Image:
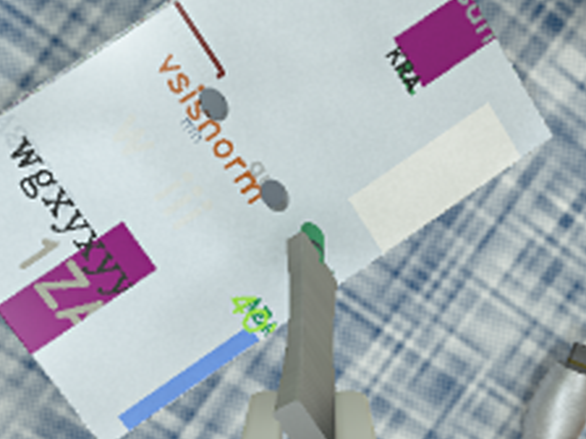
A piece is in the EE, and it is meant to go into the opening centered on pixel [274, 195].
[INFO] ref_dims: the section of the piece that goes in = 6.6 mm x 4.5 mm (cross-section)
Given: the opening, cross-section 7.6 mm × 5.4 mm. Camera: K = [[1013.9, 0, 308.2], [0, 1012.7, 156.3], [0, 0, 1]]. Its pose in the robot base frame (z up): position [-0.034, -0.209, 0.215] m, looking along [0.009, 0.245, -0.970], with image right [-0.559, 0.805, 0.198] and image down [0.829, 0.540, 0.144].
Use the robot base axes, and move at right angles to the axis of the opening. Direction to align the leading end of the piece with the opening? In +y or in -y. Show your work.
Move right ≈ -7.8 mm, along [-0.57, 0.82, 0.00]
Move down in the image ≈ -8.6 mm, along [0.82, 0.57, 0.00]
y: -7.8 × 0.82 + -8.6 × 0.57 = -11.3 mm
So: -y

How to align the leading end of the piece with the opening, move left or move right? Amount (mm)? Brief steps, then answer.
Leading end at (312, 235), opening at (274, 195)
Gap along the axis ≈ 0.7 mm
Pushed straight in, it lands at (311, 234)
Its miss has a component of 36.7 px right
Scale that way ≈ 4.69 px/mm
Offset = 36.7 / 4.69 = 7.8 mm
So: left, 7.8 mm

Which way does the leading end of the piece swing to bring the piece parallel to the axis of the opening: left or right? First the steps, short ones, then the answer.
Leading end at (312, 235)
50 mm back along its center line: (310, 352)
If it were straight, that would be at (374, 302)
The difference has a component of 60.6 px left
At about 5.97 px/mm, that's 60.6 / 5.97 = 10.2 mm
Its back end leans asin(10.2 / 50) = 12° that way, so its leading end points right
So: left

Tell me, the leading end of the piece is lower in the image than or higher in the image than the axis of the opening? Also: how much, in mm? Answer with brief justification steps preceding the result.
Leading end at (312, 235), opening at (274, 195)
Gap along the axis ≈ 0.7 mm
Pushed straight in, it lands at (311, 234)
Its miss has a component of 40.2 px down in the image
Scale that way ≈ 4.67 px/mm
Offset = 40.2 / 4.67 = 8.6 mm
So: lower, 8.6 mm

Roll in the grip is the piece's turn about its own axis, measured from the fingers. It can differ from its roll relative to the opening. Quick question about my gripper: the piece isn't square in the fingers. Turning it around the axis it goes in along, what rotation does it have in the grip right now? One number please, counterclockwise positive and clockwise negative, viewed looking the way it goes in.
31°

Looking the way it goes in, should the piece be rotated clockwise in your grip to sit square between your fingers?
Yes

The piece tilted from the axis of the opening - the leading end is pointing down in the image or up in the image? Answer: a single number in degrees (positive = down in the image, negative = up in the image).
-10

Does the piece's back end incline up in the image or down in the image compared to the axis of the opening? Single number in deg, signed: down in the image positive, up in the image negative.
10

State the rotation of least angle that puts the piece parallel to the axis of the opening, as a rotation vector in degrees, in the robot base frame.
[-4, -15, 0]

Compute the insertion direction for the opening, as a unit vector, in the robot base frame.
[0.00, 0.00, -1.00]

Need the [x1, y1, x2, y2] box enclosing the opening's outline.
[260, 179, 289, 212]

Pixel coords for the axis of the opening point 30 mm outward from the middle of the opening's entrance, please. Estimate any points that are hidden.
(302, 225)

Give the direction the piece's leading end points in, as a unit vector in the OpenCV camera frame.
[0.01, -0.31, 0.95]
